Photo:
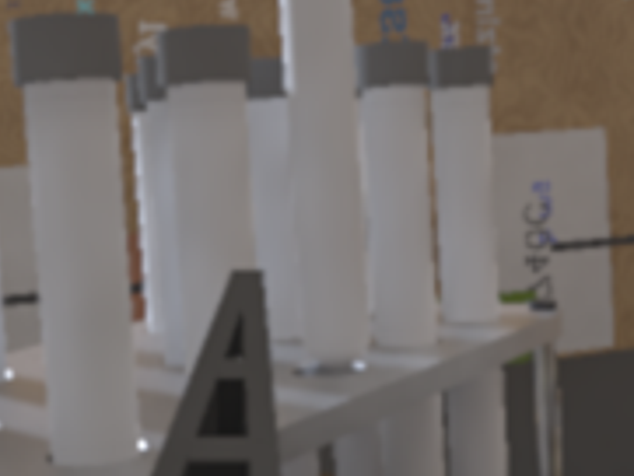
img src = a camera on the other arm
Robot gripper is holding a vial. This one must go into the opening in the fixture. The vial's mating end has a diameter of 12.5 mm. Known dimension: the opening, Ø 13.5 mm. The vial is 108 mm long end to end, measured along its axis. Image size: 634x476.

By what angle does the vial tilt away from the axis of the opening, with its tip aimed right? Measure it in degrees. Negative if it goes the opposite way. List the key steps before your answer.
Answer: Tip at [337, 366]
50 mm back along its center line: [321, 93]
If it were straight, that would be at [321, 93]
The difference has a component of 0.0 px right
At about 5.57 px/mm, that's 0.0 / 5.57 = 0.0 mm
Its back end leans asin(0.0 / 50) = 0° that way
So: 0
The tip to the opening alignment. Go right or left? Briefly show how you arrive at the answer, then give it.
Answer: Tip at [337, 366], opening at [327, 369]
Gap along the axis ≈ 0.1 mm
Pushed straight in, it lands at [337, 367]
Its miss has a component of 10.1 px right
Scale that way ≈ 5.49 px/mm
Offset = 10.1 / 5.49 = 1.8 mm
So: Left
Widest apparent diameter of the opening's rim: 73 px
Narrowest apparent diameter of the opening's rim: 14 px
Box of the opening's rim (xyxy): [290, 361, 364, 376]
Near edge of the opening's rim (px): [327, 376]
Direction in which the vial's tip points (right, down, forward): [0.07, 1.00, 0.07]
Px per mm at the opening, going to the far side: 1.1
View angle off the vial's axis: 79°
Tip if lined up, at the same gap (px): [327, 368]
